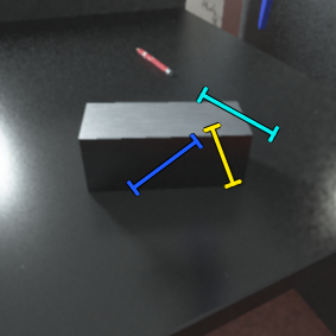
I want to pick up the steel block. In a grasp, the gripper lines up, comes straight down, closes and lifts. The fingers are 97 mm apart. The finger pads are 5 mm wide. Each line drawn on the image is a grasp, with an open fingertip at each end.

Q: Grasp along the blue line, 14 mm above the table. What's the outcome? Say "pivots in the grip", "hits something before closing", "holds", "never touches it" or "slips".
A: hits something before closing
